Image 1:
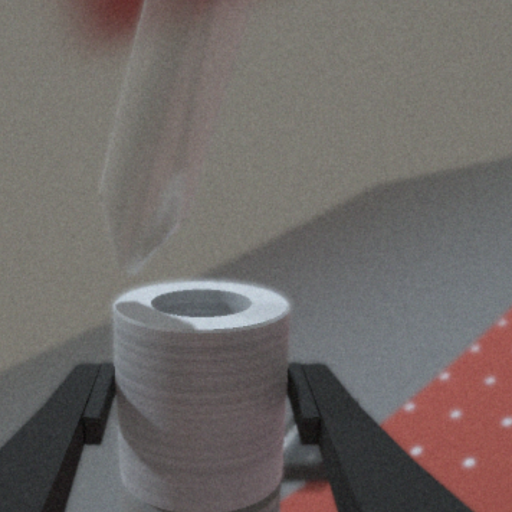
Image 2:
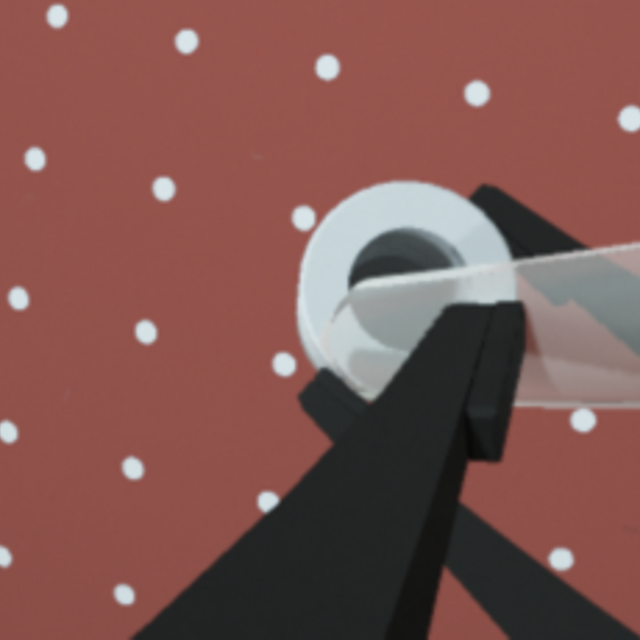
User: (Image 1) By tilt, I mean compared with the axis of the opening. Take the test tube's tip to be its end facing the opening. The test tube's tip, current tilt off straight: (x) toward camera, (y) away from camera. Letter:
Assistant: y

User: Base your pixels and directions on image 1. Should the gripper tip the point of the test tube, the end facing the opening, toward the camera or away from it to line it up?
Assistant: Toward the camera

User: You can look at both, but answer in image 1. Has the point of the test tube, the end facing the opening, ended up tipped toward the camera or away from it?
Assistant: Away from it

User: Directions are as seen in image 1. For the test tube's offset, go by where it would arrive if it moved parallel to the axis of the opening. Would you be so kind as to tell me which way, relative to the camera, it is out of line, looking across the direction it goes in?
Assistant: Away from the camera

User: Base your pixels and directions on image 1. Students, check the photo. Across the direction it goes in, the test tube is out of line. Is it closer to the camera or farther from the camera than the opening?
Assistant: Farther

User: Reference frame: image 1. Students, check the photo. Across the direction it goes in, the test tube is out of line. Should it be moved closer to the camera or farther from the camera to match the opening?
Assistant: Closer

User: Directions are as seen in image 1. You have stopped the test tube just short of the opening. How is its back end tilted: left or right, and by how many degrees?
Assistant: Right, 14.1°

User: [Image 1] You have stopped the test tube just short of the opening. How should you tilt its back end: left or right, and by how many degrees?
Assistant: Left, 14.1°

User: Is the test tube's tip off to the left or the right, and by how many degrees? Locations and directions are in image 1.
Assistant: The left, 14.1°

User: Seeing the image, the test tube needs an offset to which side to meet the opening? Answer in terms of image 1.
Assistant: The right

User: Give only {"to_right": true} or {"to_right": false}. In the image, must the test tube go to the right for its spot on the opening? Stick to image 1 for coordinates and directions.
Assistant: {"to_right": true}

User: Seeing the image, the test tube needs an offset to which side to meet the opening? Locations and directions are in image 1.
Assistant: The right
